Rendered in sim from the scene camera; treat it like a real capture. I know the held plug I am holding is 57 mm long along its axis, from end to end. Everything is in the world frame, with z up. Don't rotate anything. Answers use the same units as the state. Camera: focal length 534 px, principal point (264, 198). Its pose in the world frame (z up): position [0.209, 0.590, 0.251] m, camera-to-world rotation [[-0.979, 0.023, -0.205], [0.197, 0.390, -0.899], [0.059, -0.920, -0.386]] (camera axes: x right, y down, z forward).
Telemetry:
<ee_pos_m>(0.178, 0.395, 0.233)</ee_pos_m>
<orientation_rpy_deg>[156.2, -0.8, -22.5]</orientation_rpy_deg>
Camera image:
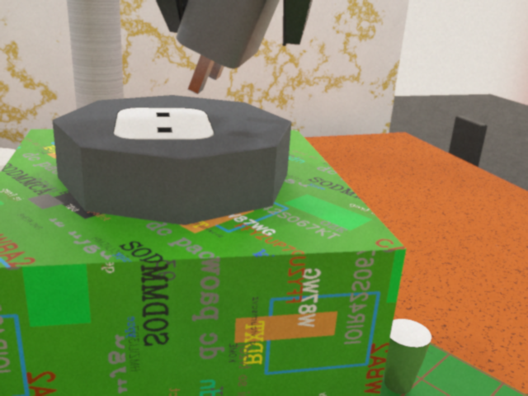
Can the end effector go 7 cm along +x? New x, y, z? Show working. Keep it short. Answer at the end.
Now at (0.178, 0.395, 0.233)
Move by (0.070, 0.000, 0.000)
x: 0.178 + 0.070 = 0.248
y: 0.395 + 0.000 = 0.395
z: 0.233 + 0.000 = 0.233
So: (0.248, 0.395, 0.233)
